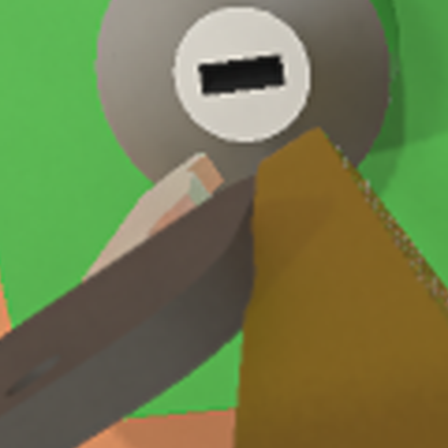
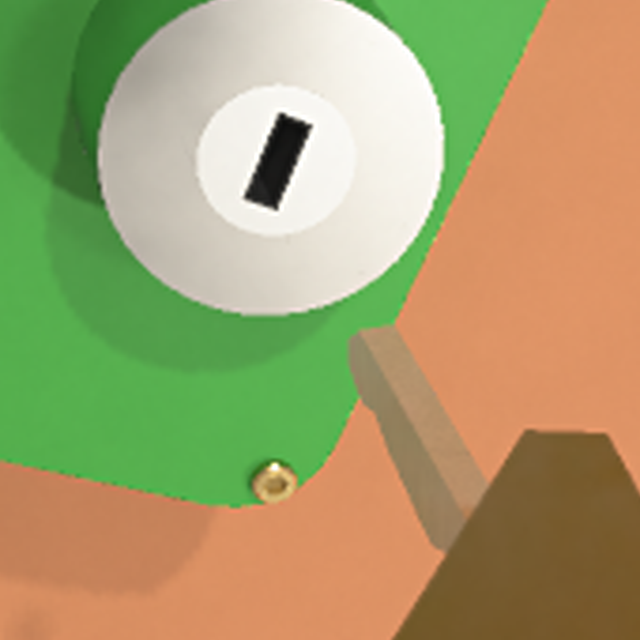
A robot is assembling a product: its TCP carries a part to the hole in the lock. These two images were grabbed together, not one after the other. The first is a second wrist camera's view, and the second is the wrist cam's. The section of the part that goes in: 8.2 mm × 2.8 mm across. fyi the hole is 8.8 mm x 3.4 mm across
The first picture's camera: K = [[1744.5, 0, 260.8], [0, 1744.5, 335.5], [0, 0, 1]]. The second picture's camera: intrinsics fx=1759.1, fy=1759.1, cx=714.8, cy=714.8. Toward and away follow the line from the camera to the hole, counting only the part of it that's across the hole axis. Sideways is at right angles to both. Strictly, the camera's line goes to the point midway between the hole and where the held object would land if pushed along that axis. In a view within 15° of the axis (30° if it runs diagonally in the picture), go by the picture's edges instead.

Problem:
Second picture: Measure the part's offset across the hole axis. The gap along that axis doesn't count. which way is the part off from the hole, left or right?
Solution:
left
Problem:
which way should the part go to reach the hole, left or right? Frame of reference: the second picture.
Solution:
right
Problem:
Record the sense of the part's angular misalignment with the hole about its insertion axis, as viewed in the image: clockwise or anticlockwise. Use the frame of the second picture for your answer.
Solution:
anticlockwise
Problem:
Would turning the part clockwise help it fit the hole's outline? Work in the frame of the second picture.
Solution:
Yes.
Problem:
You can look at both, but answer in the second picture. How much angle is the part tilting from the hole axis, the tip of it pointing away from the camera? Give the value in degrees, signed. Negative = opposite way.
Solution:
-4
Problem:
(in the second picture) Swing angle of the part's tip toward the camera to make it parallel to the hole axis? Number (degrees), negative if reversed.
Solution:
-4
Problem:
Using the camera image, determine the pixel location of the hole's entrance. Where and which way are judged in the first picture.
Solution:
[241, 75]
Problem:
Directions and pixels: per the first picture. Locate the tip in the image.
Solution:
[195, 174]
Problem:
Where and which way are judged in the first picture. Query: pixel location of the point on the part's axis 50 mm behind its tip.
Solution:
[67, 376]
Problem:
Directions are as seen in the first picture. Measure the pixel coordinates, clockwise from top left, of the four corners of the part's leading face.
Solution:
[174, 169], [197, 154], [215, 180], [193, 195]
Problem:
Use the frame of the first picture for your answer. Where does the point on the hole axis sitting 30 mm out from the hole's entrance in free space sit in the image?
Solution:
[192, 161]
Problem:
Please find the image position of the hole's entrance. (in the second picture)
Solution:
[277, 162]
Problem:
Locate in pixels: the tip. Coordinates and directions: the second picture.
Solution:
[365, 350]
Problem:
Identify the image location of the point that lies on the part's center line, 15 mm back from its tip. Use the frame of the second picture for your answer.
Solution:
[430, 466]
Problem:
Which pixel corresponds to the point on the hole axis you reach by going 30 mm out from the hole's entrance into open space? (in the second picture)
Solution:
[369, 334]
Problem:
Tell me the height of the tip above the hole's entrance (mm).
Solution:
32.0 mm
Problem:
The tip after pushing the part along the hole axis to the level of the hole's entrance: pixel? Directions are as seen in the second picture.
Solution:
[268, 164]
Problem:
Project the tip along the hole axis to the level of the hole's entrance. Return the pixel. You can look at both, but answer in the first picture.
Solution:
[247, 81]
